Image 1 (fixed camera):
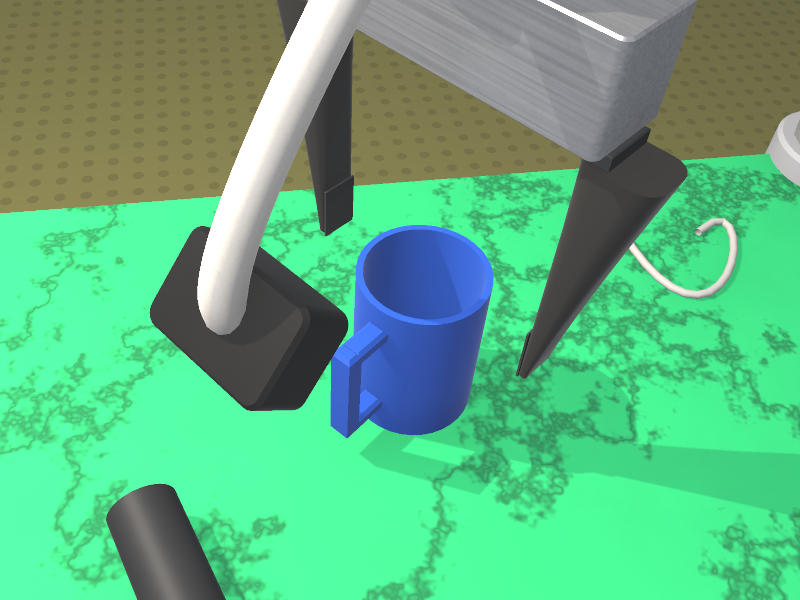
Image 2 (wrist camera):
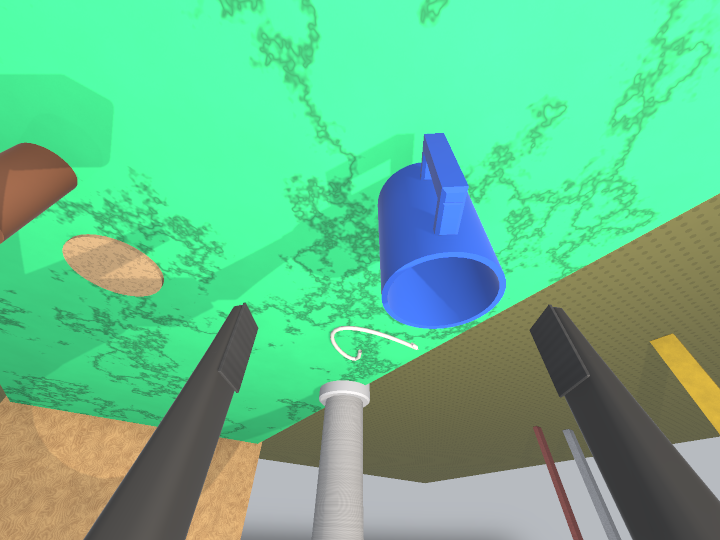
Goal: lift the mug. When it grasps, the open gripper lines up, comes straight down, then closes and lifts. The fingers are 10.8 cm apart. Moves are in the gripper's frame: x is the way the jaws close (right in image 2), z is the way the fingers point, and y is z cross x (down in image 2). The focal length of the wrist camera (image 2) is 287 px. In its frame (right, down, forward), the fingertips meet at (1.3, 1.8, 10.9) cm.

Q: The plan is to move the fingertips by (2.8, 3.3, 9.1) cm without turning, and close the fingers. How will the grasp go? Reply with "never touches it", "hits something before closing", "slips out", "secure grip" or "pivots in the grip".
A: secure grip
